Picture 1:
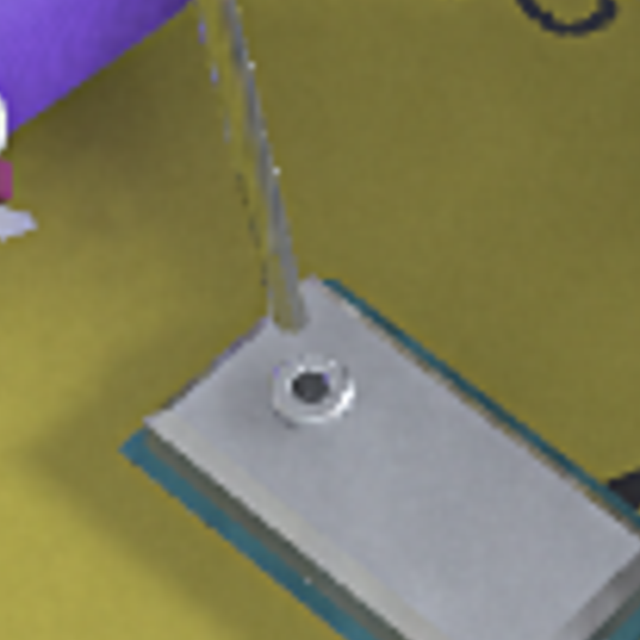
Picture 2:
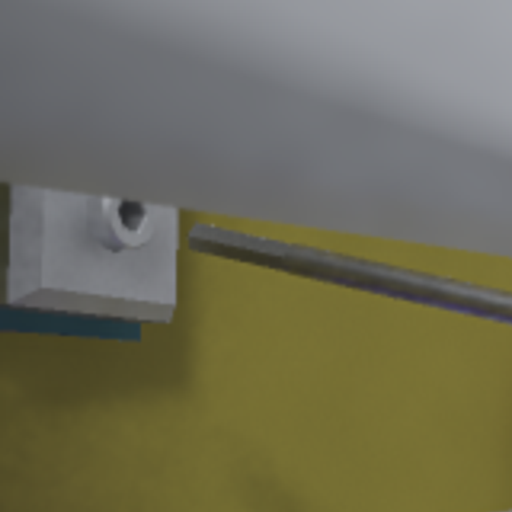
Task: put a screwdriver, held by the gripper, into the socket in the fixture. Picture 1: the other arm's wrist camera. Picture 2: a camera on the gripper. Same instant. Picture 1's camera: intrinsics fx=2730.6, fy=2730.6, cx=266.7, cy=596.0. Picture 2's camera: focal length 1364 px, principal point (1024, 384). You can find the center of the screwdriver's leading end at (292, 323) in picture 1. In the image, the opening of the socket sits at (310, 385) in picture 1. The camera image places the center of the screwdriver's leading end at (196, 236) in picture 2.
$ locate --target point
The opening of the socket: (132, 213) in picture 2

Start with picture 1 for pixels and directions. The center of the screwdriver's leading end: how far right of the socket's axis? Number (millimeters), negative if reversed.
-1.4

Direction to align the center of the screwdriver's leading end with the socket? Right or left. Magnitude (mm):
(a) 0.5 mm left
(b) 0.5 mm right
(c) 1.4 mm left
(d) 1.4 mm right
d
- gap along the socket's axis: 6.8 mm
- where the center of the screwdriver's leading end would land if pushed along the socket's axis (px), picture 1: (293, 368)
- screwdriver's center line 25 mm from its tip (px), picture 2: (438, 291)
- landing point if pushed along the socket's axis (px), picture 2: (129, 236)

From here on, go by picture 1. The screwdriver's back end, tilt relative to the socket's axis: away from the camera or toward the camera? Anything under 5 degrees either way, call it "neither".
away

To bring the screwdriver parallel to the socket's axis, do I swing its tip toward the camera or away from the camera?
away
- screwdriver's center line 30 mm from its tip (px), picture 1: (228, 57)

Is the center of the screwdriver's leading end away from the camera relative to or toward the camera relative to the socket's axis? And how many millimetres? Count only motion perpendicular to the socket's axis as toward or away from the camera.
away, 1.9 mm

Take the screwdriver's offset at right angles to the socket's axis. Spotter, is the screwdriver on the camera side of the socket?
No

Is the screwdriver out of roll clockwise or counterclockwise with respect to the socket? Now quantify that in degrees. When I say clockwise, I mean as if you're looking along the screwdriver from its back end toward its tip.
Hard to tell from this view: somewhere between 19 degrees clockwise and 11 degrees counterclockwise. A closer look or another angle would help.
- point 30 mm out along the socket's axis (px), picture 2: (430, 213)
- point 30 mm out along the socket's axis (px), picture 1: (306, 173)

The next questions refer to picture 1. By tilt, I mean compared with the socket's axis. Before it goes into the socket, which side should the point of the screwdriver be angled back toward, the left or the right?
It should be angled back toward the left.
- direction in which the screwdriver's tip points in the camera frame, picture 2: [-0.97, -0.22, 0.06]

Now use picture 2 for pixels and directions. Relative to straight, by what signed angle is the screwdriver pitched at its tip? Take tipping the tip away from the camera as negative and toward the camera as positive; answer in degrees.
-2°

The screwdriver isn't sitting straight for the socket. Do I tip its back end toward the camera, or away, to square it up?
Away
